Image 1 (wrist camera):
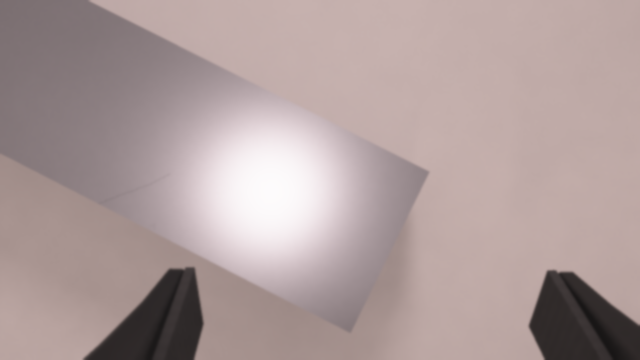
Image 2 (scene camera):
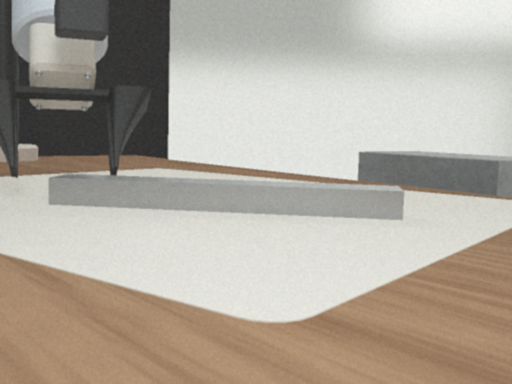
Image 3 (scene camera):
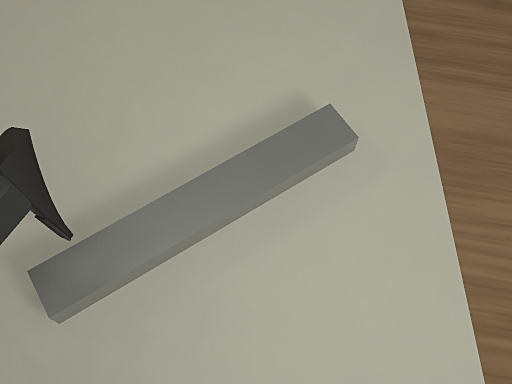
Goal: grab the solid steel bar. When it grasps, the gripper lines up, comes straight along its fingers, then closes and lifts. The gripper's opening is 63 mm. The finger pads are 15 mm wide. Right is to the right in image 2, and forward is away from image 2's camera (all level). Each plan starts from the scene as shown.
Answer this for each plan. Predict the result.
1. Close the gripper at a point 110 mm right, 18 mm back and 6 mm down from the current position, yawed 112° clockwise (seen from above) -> It's held firmly, and lifts cleanly.
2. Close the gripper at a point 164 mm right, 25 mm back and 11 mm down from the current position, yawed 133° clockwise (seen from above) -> It swings in the fingers, since they grip too far from its center of mass.
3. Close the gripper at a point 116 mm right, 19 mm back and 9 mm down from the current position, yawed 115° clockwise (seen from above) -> It's held firmly, and lifts cleanly.
